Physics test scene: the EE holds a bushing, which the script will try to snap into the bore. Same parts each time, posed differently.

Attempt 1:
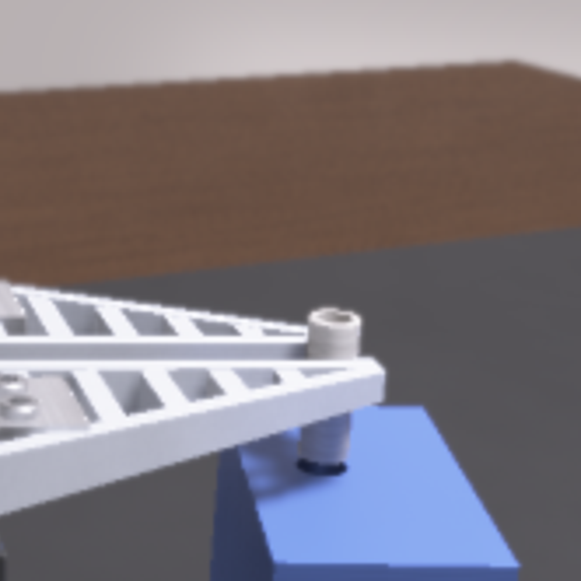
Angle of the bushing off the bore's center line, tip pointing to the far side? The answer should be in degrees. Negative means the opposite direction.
0

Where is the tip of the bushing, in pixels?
[322, 453]

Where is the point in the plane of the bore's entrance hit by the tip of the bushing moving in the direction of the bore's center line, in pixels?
[321, 466]

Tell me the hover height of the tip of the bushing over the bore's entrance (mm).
2 mm

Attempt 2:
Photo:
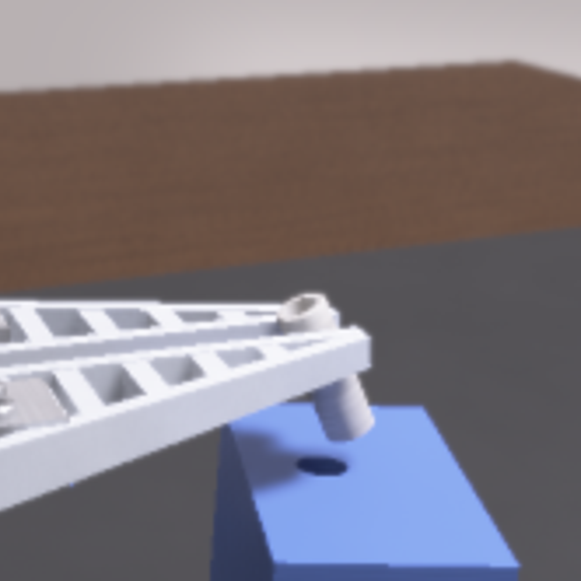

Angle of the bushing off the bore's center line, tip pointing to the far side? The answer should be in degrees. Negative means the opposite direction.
9

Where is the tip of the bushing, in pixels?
[349, 428]

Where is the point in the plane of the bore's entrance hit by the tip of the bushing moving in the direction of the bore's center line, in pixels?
[346, 464]

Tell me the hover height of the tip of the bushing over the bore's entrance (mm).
6 mm

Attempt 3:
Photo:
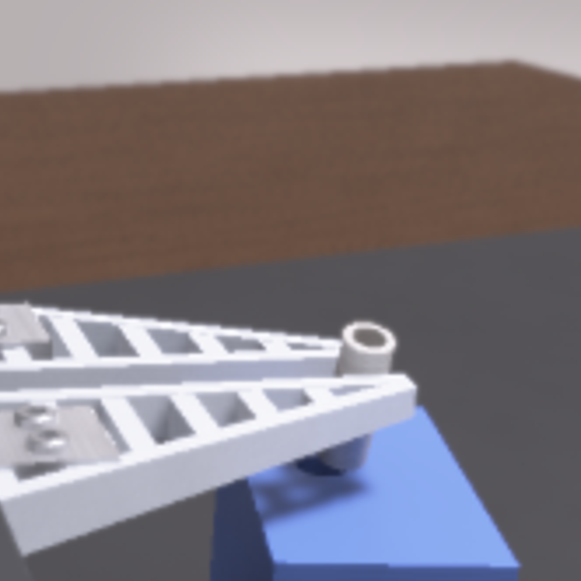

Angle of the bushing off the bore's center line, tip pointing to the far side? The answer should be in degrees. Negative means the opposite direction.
15

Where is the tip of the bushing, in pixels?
[342, 454]

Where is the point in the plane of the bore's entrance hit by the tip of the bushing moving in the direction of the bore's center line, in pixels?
[341, 464]

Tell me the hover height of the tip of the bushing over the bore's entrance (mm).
2 mm

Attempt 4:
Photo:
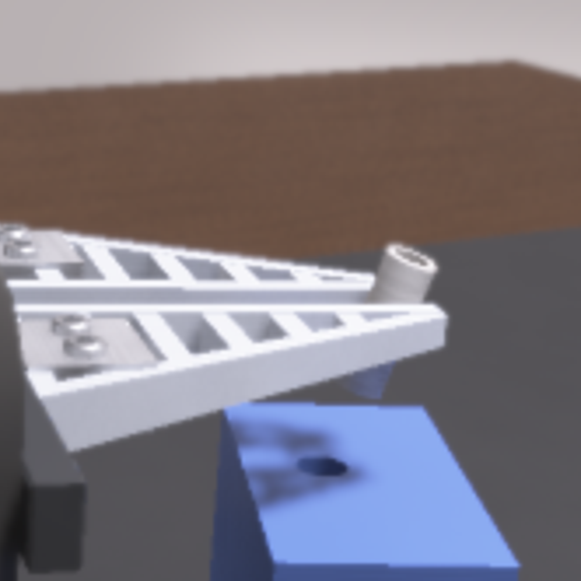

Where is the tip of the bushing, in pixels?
[357, 385]

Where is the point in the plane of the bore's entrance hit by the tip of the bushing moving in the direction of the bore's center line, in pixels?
[349, 466]

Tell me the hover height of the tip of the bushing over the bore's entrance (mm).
12 mm

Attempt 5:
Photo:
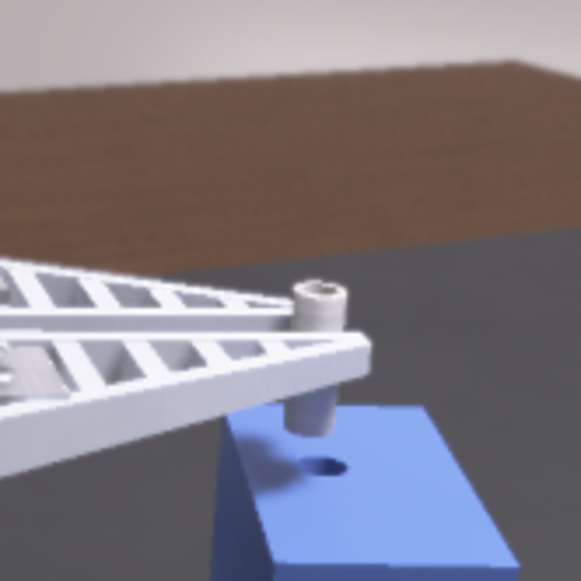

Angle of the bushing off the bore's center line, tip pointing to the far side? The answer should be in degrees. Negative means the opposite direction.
0

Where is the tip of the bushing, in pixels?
[308, 428]

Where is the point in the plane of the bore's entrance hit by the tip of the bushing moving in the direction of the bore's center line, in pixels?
[304, 472]

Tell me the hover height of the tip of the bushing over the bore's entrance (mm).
7 mm

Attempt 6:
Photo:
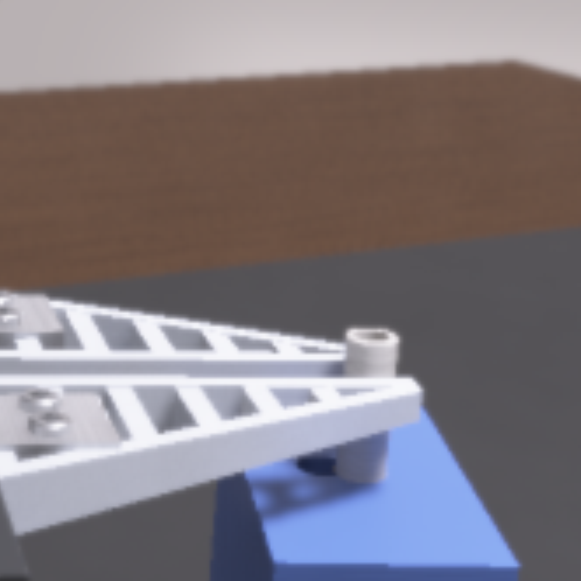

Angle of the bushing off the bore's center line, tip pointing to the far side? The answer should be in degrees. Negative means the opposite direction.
-1

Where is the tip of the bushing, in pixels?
[360, 473]

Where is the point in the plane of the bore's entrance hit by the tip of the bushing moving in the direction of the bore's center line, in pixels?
[360, 474]

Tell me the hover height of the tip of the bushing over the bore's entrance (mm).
0 mm

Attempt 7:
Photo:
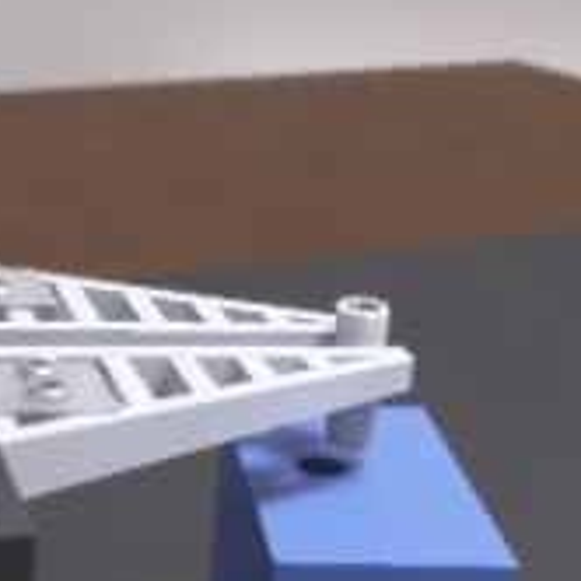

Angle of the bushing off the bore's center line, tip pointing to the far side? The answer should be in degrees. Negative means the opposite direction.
1

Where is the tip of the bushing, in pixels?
[349, 441]

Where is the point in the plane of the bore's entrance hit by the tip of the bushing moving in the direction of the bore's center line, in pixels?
[347, 463]

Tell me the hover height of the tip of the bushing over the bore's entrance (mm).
4 mm

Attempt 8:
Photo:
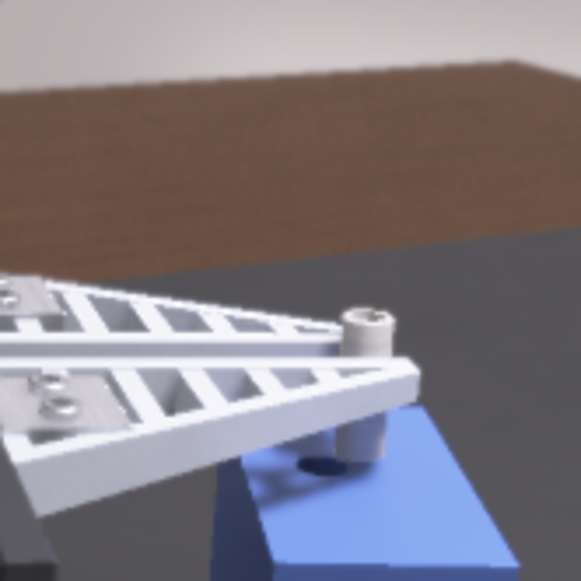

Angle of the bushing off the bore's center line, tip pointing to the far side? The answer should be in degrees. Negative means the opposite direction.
-2

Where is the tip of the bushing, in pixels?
[358, 453]

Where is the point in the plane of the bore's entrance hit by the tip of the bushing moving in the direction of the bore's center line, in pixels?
[357, 464]

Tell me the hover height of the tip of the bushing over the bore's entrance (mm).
2 mm
